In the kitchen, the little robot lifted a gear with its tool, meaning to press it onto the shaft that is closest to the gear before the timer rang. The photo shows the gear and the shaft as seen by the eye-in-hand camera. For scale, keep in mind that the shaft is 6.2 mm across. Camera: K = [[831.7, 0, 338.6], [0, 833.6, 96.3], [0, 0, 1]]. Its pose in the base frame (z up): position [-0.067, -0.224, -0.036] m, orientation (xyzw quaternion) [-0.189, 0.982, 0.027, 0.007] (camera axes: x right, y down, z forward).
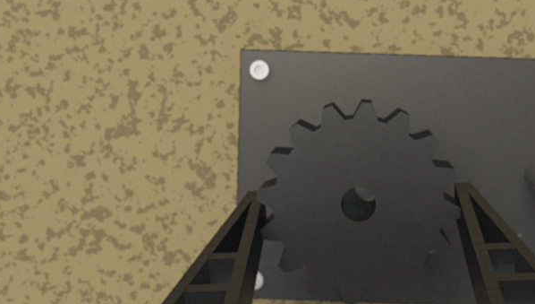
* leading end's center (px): [358, 194]
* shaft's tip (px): [368, 187]
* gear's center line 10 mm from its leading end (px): [358, 201]
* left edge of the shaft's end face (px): [355, 187]
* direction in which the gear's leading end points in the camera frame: [0.02, -0.05, 1.00]
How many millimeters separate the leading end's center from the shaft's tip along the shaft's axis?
Unclear when looking along the axis: probably 1 to 22 mm. A look from the side would help.
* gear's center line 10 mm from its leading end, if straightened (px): [358, 201]
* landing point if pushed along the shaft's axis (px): [358, 189]
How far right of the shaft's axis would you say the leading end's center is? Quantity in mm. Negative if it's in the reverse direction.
-2.4
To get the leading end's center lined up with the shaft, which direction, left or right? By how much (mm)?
2.4 mm right
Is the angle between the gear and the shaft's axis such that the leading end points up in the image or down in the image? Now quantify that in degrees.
0°
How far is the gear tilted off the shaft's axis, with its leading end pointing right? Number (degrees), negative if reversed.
0
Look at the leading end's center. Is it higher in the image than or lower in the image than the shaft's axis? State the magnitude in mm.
0.3 mm lower
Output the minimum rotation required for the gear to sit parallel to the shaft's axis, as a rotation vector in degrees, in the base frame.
[0, 0, 0]
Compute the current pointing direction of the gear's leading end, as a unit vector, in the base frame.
[0.00, 0.00, -1.00]
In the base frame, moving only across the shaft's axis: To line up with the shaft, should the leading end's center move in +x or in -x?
-x
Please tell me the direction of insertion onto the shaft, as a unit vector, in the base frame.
[0.00, 0.00, -1.00]
